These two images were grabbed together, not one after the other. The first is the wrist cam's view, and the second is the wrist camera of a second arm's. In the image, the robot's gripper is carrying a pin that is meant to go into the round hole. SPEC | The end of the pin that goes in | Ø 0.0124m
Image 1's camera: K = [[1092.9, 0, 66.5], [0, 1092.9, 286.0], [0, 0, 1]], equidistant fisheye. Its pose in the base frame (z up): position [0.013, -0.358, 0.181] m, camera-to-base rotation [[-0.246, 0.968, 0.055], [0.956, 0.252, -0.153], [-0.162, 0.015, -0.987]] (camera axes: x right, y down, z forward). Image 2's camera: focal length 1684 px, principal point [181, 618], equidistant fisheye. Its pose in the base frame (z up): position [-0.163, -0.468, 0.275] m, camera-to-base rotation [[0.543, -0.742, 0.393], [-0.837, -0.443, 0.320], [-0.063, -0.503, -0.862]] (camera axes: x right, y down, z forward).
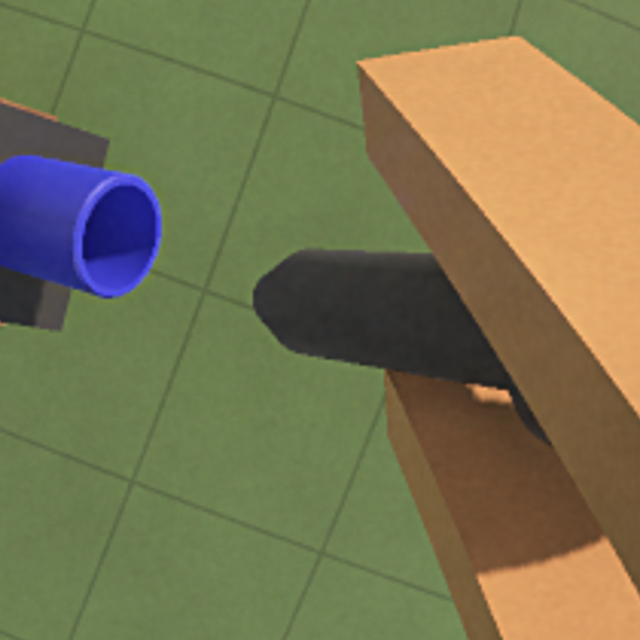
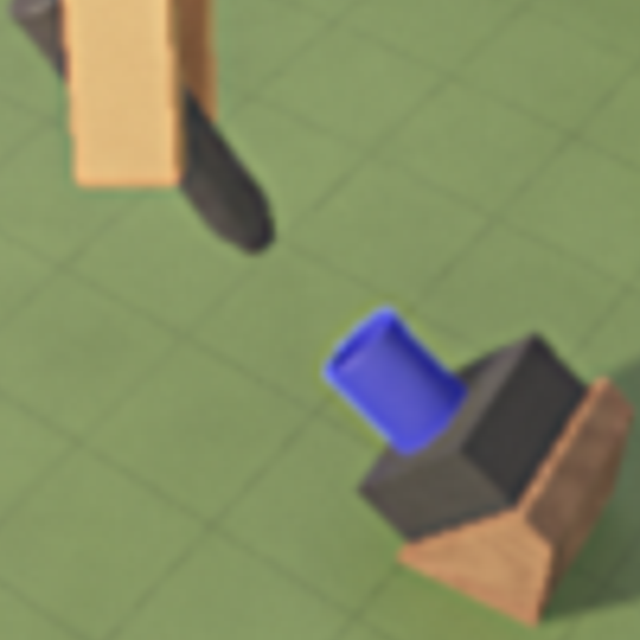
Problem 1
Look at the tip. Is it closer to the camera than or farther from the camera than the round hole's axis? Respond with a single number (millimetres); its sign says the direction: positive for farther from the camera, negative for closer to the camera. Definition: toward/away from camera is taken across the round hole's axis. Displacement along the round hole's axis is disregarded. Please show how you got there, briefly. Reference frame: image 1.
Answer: Image 1: tip at [274, 298], round hole at [120, 237]
Image 2: tip at [261, 243], round hole at [357, 342]
Let g be the gap along the axis, d the offset away from image 1's camera, and s the offset downward in image 1
s ≈ 2.5 mm
In image 1 it looks 20.0 mm out along the axis: 0.73 g + 0.68 d - 0.01 s = 20.0
In image 2 it looks 25.0 mm out along the axis: 0.98 g + 0.17 d + 0.12 s = 25.0
Solving: g = 24.7 mm, d = 2.9 mm
Answer: 2.9
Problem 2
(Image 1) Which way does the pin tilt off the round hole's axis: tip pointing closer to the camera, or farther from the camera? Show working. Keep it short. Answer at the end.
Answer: If it were straight, the pin would be seen about 56° from end-on
It's seen about 34° from end-on
Its rear end leans 56 - 34 = 22° closer to the camera, so its tip points farther from the camera
Answer: Farther
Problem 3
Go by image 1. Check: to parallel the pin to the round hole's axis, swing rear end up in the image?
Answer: No
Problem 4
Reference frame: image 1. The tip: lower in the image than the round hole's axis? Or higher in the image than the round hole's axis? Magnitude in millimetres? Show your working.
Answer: Tip at [274, 298], round hole at [120, 237]
Gap along the axis ≈ 24.8 mm
Pushed straight in, it lands at [128, 258]
Its miss has a component of 18.3 px down in the image
Scale that way ≈ 7.38 px/mm
Offset = 18.3 / 7.38 = 2.5 mm
Answer: Lower, 2.5 mm
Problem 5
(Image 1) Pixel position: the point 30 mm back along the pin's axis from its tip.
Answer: [441, 316]
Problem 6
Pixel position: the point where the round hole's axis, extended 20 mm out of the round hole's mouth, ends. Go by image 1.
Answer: [236, 267]
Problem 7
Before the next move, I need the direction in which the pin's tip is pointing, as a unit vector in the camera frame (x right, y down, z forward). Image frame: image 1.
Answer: [-0.39, -0.05, 0.92]
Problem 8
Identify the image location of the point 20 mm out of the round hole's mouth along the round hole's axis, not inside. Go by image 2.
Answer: [280, 266]
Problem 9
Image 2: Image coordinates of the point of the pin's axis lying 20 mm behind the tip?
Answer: [202, 164]
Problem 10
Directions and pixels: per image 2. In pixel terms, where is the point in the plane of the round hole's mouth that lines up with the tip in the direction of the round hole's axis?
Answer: [356, 337]
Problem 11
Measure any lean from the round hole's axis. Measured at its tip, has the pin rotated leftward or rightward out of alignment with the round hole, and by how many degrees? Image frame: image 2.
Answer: Leftward, 8°
